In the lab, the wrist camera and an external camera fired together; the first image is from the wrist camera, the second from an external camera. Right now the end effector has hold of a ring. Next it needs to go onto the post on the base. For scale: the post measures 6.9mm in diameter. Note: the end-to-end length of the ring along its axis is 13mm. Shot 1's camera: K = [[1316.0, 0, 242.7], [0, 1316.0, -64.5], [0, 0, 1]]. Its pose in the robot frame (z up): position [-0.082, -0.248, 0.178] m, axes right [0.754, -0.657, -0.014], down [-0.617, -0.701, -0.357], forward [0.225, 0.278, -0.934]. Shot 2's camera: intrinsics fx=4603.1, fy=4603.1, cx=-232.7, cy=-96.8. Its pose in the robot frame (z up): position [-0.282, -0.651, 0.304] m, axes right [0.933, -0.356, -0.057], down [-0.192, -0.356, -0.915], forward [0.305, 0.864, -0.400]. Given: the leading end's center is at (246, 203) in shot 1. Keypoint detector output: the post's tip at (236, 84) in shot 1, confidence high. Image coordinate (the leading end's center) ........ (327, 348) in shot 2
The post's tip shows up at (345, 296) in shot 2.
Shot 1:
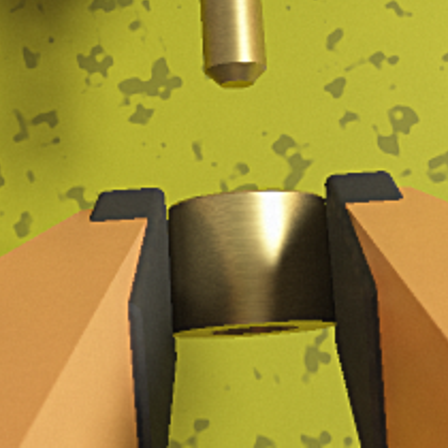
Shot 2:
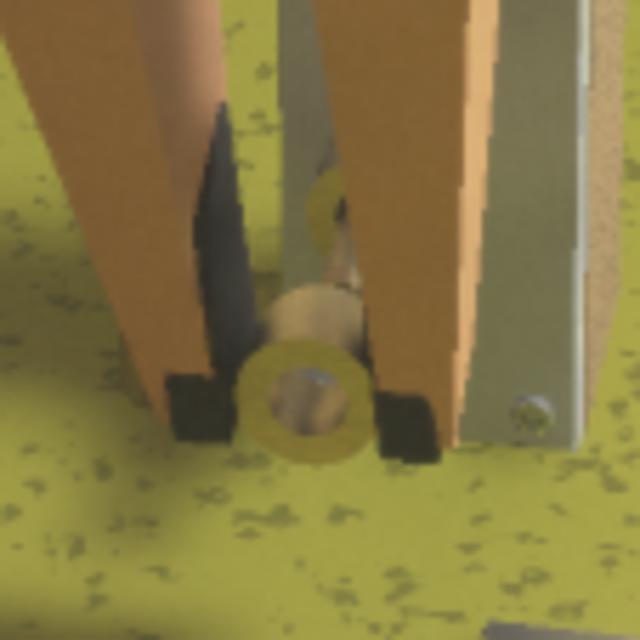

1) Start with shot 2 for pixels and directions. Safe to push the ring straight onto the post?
Yes. It's lined up and straight, so guide it straight on.
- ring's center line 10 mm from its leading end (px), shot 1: (252, 301)
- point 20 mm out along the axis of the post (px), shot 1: (249, 272)
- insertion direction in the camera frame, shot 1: [-0.07, -0.93, 0.36]
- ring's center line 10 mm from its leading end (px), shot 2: (312, 390)
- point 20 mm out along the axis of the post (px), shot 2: (315, 379)
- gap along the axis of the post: 12.9 mm
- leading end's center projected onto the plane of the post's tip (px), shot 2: (346, 295)
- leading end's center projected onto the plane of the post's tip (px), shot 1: (237, 84)

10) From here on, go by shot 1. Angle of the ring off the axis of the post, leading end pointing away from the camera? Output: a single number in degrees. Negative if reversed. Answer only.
0

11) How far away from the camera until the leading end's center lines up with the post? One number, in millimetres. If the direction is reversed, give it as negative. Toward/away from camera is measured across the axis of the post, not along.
+0.2
